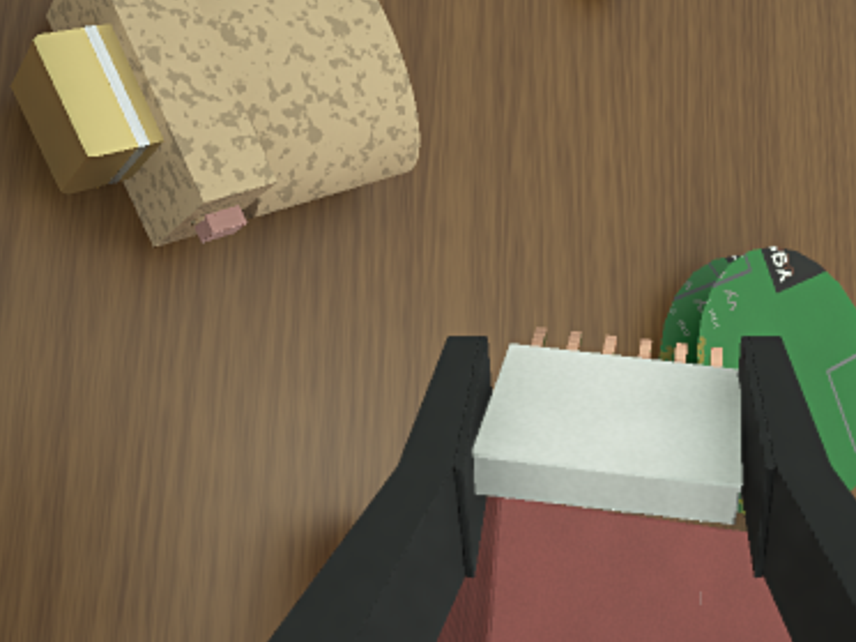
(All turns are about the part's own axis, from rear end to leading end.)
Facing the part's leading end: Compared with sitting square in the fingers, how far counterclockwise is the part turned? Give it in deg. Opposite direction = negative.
4

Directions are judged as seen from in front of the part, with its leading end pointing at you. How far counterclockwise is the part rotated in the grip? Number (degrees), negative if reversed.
4

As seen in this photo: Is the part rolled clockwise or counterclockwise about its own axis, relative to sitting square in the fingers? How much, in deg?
Clockwise, 4 degrees

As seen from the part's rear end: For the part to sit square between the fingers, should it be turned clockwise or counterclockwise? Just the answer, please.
Counterclockwise
